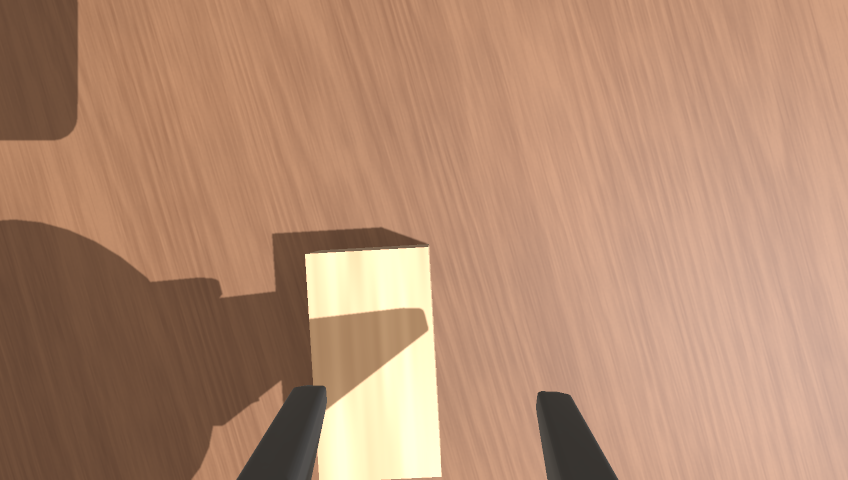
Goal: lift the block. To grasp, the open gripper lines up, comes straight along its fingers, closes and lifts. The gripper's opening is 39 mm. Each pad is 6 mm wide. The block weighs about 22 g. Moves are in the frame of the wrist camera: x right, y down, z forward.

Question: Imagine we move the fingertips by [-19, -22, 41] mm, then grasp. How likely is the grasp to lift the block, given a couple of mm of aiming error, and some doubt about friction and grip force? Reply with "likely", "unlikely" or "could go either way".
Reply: could go either way
